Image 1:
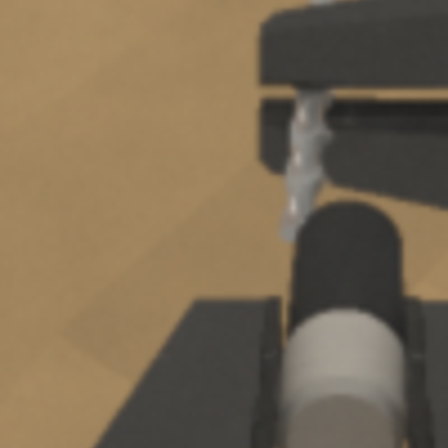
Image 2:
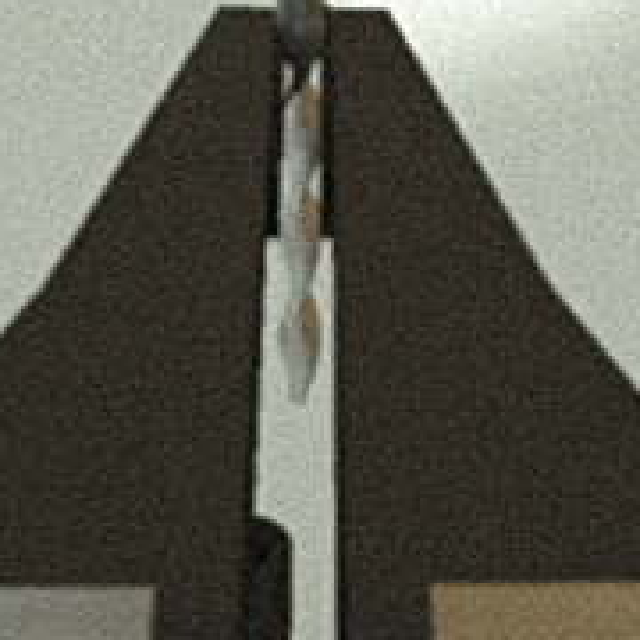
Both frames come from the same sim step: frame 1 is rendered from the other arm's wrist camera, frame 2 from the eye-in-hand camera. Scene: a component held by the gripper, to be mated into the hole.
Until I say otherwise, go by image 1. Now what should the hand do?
Shift the component 3 mm to the right and 4 mm toward the viewer. Then slide it straight in.
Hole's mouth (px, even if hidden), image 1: (348,250)
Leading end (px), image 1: (303,232)
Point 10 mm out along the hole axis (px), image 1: (350,188)
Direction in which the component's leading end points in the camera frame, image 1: [0.01, 0.24, -0.97]
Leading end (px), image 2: (298,392)
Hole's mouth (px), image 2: (245,549)
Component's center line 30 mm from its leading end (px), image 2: (300,27)
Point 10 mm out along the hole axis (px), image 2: (246,434)
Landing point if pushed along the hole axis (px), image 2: (296,515)
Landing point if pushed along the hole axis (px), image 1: (297,303)
